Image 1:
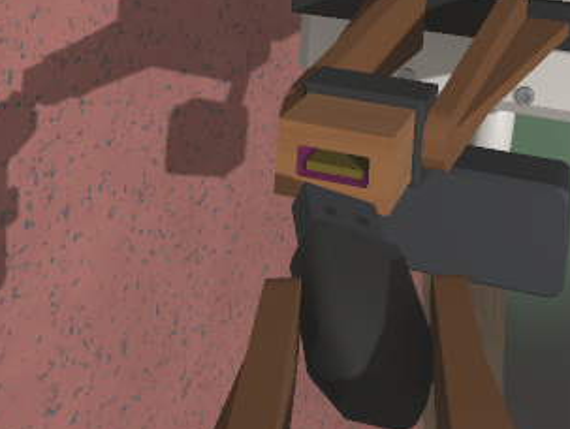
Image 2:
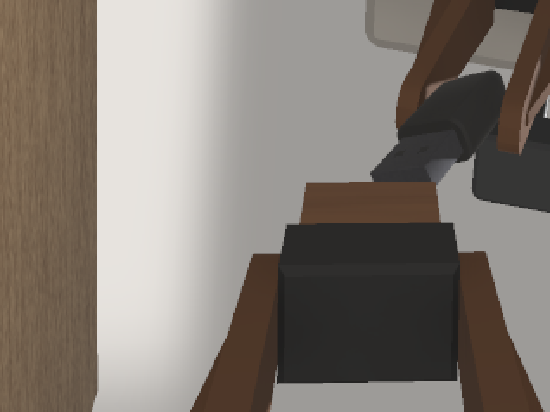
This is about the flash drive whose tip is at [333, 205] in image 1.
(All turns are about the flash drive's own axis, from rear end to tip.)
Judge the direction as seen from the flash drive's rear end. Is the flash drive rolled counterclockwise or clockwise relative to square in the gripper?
clockwise
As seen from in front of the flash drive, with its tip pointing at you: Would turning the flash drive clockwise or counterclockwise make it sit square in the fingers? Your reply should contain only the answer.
clockwise
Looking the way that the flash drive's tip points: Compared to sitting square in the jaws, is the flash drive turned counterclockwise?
no
